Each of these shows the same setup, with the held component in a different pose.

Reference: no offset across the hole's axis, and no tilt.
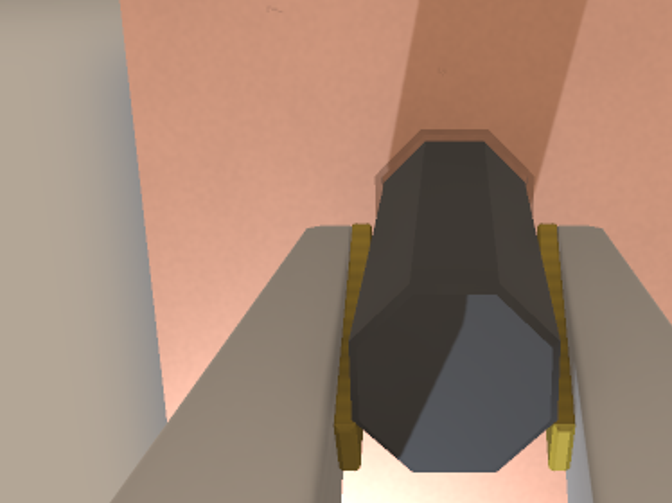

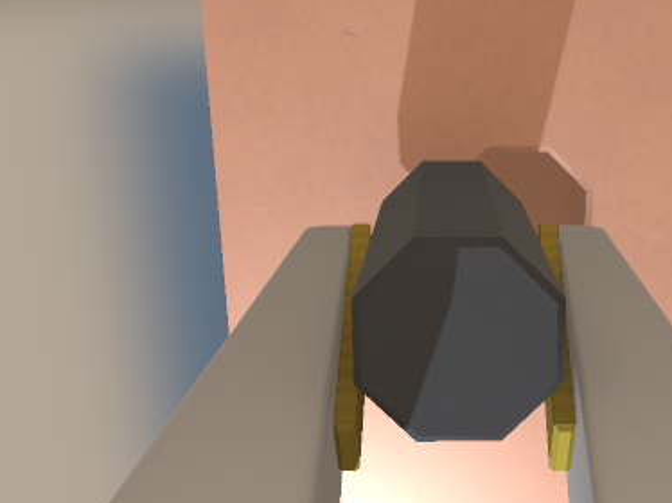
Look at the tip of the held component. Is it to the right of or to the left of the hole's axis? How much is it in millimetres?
left, 6.9 mm
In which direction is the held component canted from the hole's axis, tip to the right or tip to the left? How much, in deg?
left, 1°
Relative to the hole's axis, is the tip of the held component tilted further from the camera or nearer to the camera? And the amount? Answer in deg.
further, 7°
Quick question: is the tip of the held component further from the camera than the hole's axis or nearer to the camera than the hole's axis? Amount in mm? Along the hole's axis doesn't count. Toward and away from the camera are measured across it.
nearer, 1.6 mm

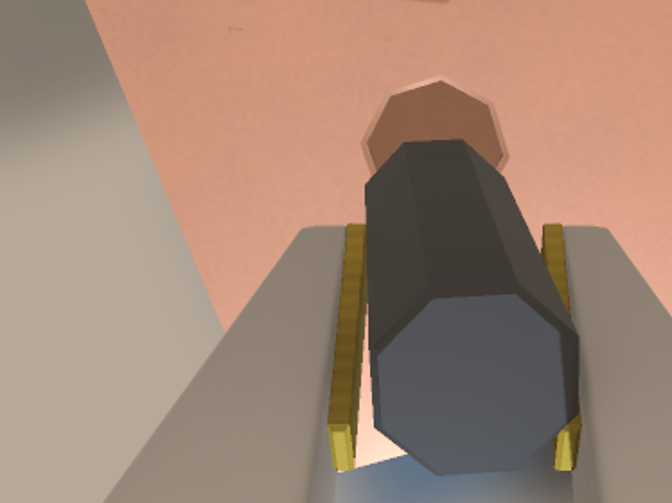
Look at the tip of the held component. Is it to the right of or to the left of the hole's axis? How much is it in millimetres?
right, 0.3 mm
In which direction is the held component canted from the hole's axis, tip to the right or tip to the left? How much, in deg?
left, 5°
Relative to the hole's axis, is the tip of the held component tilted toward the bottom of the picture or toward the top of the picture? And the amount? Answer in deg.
0°
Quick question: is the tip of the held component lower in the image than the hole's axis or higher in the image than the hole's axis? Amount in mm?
lower, 1.7 mm

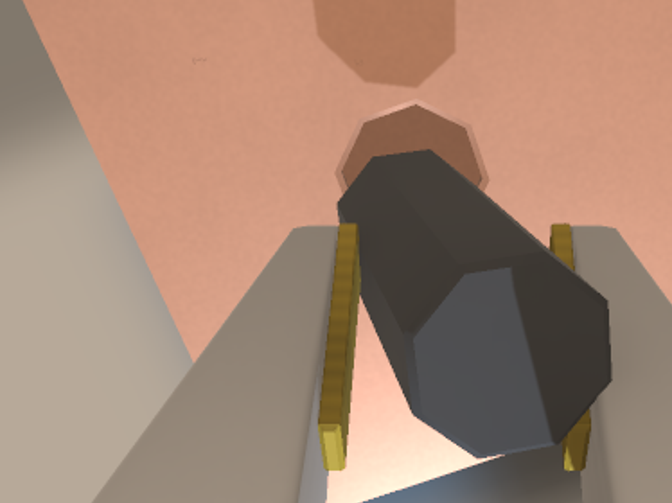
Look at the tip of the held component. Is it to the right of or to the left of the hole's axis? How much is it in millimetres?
left, 0.8 mm
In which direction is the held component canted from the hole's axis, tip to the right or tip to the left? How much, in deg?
left, 8°
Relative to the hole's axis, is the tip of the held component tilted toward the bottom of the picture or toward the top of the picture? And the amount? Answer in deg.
down, 3°
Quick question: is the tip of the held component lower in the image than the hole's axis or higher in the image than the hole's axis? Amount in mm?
lower, 1.5 mm

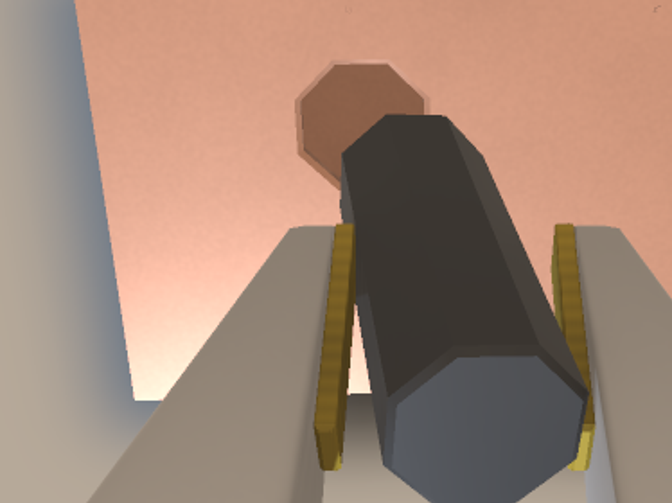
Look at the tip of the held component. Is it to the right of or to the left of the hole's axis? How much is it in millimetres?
right, 4.9 mm
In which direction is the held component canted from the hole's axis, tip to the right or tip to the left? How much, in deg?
left, 5°
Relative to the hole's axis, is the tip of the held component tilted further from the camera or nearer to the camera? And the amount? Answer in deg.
nearer, 6°
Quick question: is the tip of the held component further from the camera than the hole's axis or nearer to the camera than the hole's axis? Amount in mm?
nearer, 1.5 mm

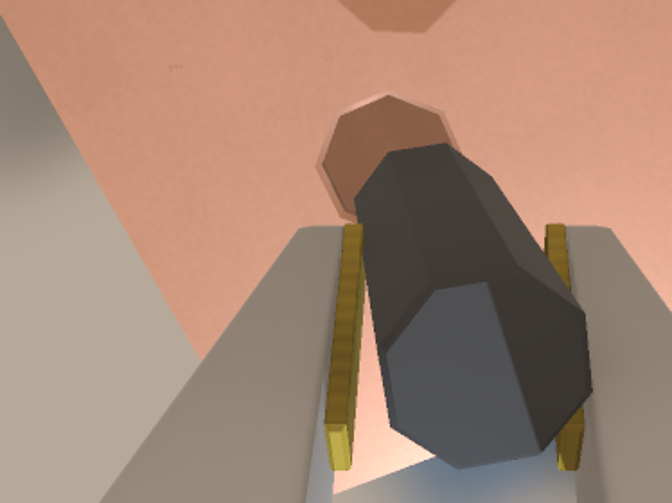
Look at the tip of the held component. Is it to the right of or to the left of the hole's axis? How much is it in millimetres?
right, 4.4 mm
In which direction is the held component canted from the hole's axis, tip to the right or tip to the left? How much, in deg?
left, 6°
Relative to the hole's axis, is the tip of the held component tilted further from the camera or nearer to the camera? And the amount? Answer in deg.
further, 4°
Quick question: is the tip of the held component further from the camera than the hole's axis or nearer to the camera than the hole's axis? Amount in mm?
further, 0.3 mm

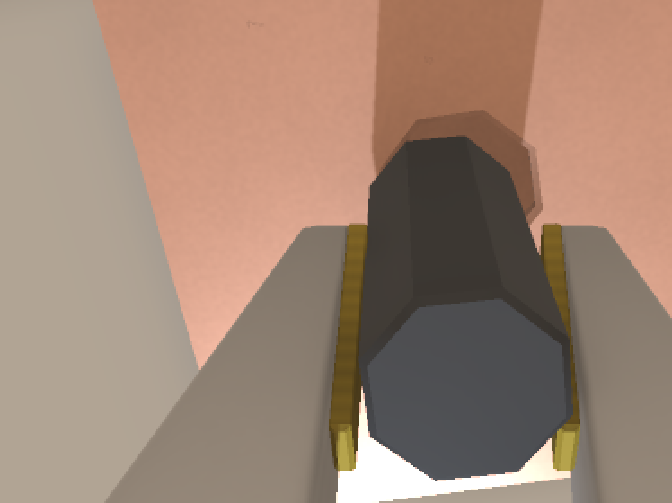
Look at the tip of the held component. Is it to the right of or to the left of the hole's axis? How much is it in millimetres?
left, 2.0 mm
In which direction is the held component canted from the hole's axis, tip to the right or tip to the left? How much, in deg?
left, 2°
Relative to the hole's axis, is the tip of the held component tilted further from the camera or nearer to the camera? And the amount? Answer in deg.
further, 3°
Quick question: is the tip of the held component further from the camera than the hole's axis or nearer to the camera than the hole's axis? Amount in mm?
further, 0.9 mm

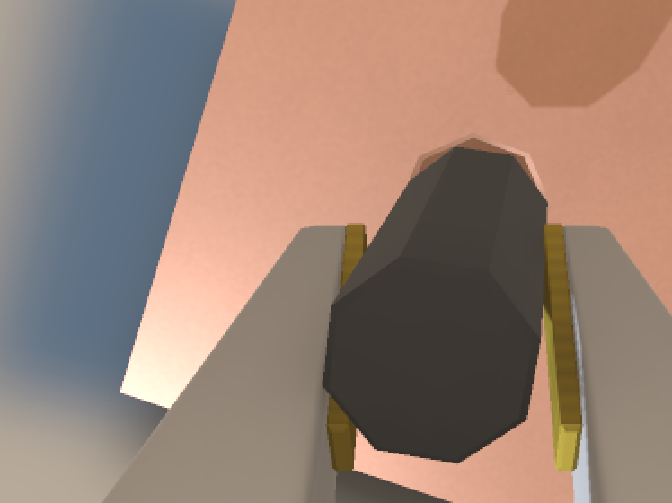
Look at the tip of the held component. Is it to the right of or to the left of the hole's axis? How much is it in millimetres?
left, 0.1 mm
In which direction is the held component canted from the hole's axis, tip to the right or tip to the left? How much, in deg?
right, 5°
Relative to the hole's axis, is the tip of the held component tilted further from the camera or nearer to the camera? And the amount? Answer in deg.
further, 4°
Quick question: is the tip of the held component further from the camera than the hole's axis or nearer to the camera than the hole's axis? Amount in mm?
nearer, 2.7 mm
